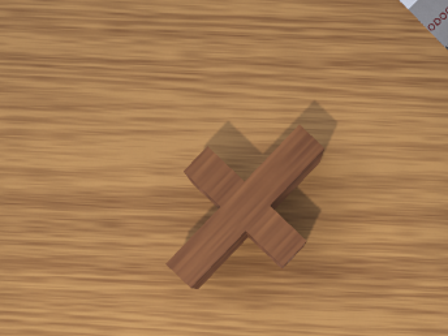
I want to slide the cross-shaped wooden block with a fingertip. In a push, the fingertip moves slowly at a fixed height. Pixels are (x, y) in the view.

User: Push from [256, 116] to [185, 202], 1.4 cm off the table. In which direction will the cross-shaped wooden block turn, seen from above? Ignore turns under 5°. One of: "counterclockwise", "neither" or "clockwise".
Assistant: counterclockwise
